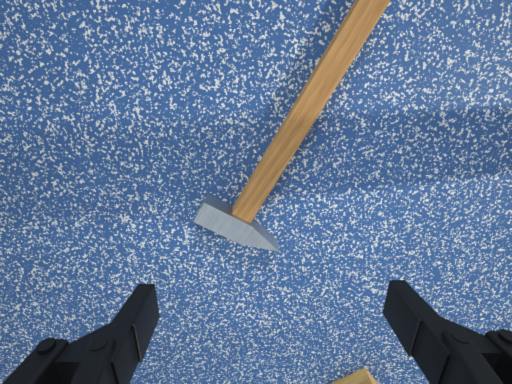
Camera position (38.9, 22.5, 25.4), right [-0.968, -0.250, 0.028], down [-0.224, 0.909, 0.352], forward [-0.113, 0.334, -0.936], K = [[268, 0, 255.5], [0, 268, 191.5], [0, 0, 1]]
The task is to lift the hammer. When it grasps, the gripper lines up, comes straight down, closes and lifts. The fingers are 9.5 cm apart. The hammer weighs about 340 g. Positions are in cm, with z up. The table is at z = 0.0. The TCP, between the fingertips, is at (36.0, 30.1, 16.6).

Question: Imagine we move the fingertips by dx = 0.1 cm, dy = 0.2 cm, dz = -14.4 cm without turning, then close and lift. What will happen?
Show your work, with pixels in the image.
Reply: Open fingertips: (205, 186) and (309, 186)
Their height above the table: 2.2 cm
Way in: clear.
Between the pads: nothing. They close 0.5 cm short of it.
Answer: The fingers miss it, and close on air.
